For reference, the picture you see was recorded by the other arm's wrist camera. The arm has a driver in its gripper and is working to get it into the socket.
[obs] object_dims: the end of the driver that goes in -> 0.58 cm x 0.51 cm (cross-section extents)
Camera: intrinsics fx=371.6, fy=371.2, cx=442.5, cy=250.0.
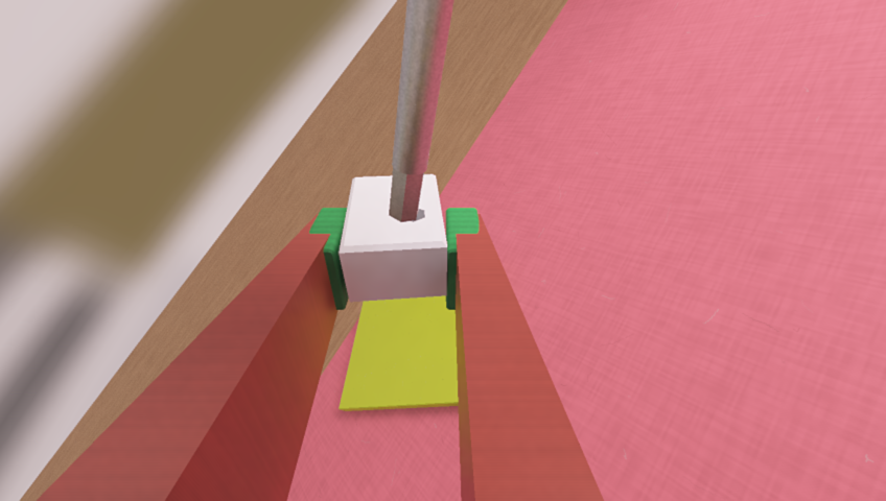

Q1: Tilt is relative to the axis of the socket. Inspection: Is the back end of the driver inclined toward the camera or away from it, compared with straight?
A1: The back end is inclined 2° toward the camera.
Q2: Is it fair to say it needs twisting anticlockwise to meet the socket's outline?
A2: Yes
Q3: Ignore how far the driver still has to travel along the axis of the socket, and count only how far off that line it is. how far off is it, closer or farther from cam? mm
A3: closer, 15.9 mm
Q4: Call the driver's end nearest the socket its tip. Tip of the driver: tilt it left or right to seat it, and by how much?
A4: Right by 9°
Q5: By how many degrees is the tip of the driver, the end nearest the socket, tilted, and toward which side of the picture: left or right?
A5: 9° to the left
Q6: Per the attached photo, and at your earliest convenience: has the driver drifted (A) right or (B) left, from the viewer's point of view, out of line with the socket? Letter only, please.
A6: B
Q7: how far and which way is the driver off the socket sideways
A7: 2.0 mm left
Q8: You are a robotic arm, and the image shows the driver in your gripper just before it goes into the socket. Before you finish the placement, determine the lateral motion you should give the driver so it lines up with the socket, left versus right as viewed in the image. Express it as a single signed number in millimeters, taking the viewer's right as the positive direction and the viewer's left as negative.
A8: +2.0 mm
